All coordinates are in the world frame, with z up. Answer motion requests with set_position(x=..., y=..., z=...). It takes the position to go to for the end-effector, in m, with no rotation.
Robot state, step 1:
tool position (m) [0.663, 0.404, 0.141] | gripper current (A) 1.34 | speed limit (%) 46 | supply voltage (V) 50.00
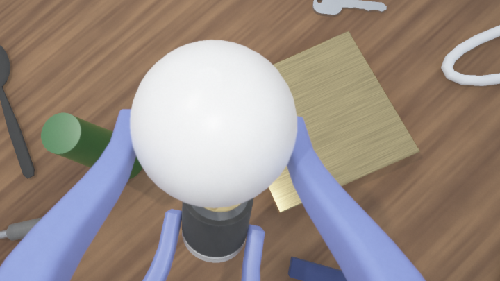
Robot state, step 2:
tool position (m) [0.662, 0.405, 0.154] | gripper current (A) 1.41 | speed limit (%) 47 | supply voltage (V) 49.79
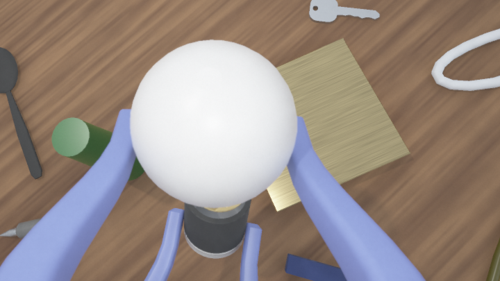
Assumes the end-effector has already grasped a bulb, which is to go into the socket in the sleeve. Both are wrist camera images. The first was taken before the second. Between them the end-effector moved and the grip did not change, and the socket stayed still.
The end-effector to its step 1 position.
set_position(x=0.663, y=0.404, z=0.141)
